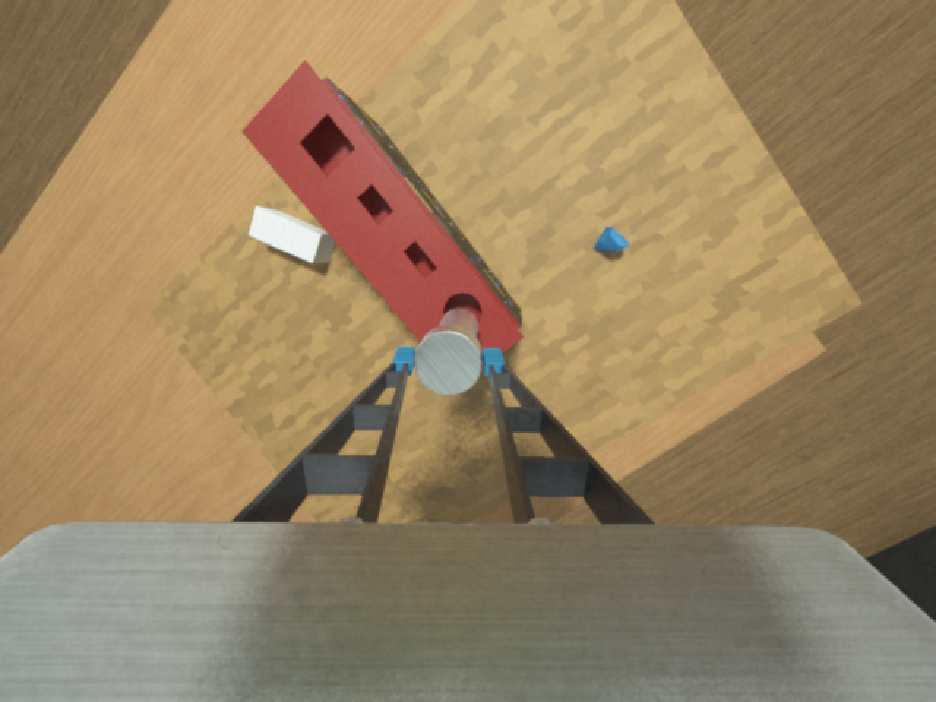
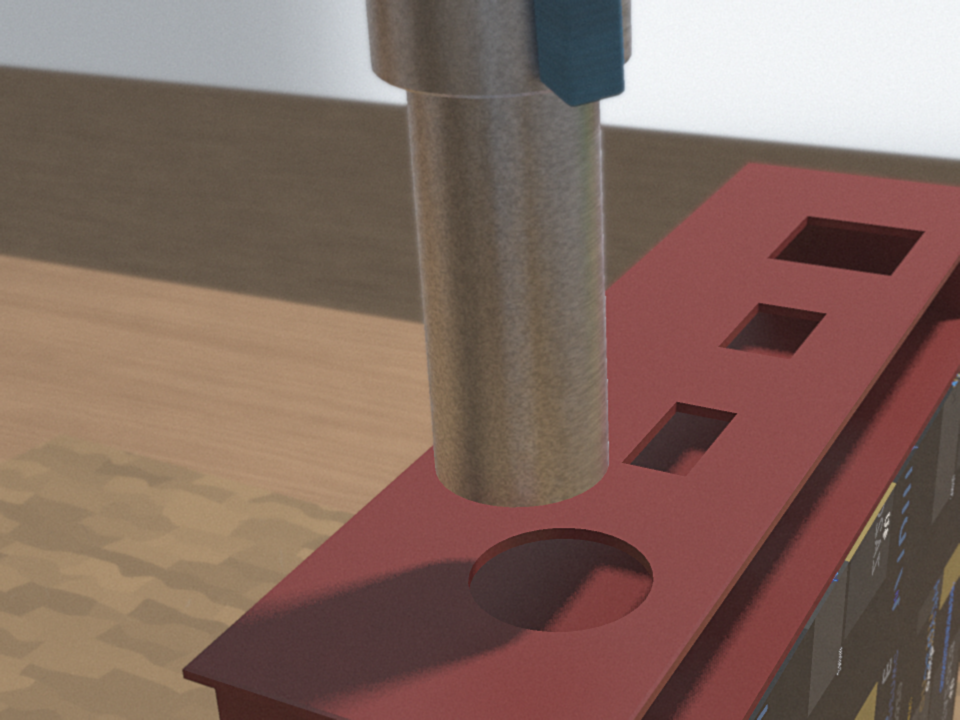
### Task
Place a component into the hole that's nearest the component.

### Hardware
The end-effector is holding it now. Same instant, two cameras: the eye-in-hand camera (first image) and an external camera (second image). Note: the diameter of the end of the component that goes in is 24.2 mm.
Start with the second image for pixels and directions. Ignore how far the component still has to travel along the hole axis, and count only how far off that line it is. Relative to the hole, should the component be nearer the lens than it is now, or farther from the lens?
Farther

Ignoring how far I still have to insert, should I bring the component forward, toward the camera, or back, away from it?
I should bring it back.

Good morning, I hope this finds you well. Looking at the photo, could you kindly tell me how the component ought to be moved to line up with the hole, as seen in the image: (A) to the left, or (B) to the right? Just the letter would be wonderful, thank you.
B

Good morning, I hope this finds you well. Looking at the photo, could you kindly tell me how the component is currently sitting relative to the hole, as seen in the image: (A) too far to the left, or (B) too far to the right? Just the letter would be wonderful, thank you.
A

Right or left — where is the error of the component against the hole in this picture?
Left
